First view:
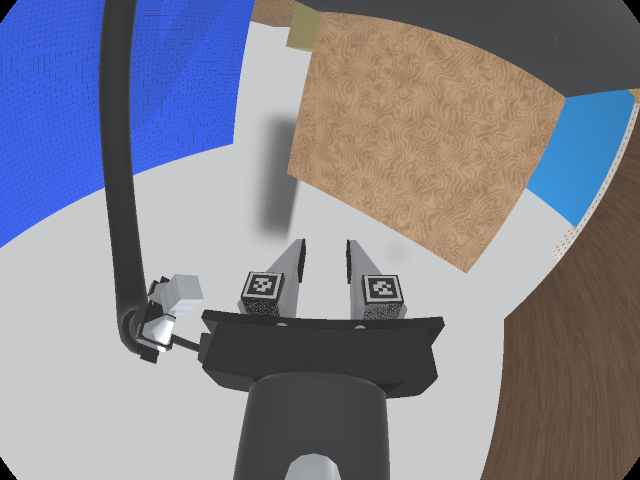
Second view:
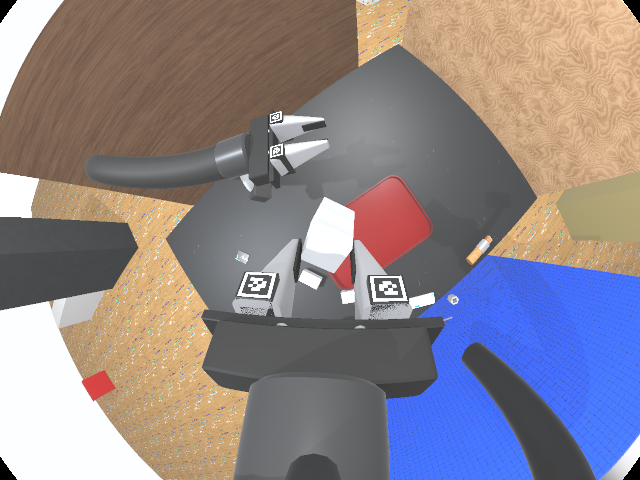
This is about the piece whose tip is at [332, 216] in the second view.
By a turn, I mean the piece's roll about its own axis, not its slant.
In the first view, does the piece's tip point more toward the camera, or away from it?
toward
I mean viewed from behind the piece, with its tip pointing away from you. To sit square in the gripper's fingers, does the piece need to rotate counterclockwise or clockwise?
counterclockwise
